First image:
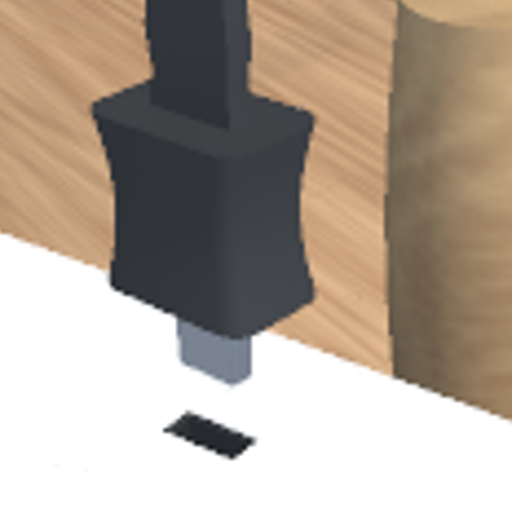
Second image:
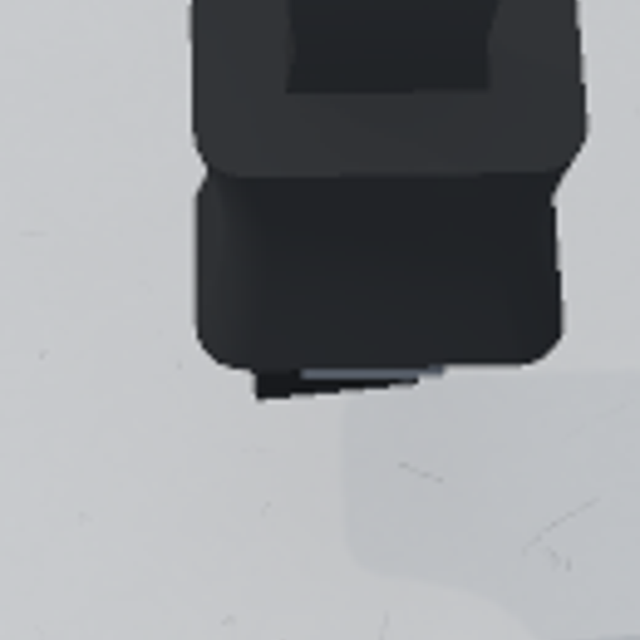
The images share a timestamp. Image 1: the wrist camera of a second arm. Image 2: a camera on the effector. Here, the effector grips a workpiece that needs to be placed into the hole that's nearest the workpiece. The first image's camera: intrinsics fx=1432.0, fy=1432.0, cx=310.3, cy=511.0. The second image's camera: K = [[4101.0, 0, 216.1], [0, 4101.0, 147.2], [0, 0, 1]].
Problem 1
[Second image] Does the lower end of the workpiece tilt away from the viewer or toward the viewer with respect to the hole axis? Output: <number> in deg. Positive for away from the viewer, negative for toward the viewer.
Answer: 2
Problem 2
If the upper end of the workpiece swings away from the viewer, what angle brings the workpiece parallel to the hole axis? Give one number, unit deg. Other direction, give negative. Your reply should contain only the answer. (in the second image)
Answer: 2
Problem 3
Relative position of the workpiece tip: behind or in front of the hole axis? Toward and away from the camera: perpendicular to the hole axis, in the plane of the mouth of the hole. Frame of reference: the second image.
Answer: in front
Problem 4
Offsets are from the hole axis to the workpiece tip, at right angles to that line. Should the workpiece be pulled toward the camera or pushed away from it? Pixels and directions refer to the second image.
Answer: pushed
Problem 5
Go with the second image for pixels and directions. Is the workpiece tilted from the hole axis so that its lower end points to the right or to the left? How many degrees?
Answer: left, 1 deg
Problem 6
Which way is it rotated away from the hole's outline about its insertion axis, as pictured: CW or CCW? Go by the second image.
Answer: CW
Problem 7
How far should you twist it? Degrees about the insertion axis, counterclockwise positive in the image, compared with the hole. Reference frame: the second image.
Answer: +5
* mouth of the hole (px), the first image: (210, 435)
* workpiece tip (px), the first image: (215, 369)
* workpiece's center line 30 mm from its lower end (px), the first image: (198, 54)
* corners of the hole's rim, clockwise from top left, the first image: (168, 429), (188, 414), (252, 440), (232, 457)
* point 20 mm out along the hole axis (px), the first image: (195, 246)
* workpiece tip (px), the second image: (372, 358)
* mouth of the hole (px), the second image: (333, 361)
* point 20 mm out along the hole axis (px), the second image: (334, 129)
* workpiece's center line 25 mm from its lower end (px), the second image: (387, 67)
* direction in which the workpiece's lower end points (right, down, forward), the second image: [0.00, 0.57, 0.82]
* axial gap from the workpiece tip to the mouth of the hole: 5.0 mm
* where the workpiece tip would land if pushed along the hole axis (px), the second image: (371, 412)
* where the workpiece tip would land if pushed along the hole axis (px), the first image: (218, 413)
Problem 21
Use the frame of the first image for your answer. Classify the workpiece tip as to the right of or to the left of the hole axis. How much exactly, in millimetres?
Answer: right, 1.0 mm
